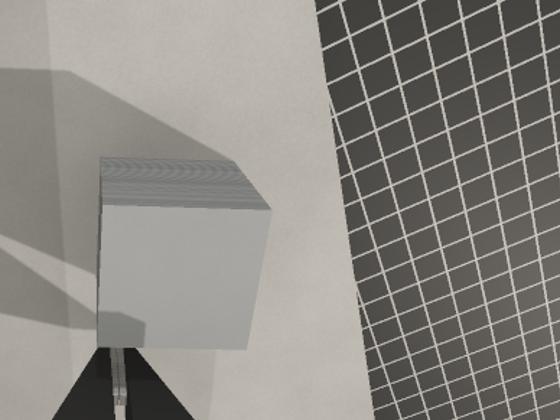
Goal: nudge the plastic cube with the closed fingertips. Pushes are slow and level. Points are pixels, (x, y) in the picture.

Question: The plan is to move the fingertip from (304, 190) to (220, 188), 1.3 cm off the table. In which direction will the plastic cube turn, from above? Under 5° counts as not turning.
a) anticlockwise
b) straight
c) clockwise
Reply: a

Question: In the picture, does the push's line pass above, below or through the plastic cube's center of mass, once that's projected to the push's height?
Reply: Above it

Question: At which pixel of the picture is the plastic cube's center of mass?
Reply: (169, 248)

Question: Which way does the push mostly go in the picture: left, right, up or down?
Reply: left
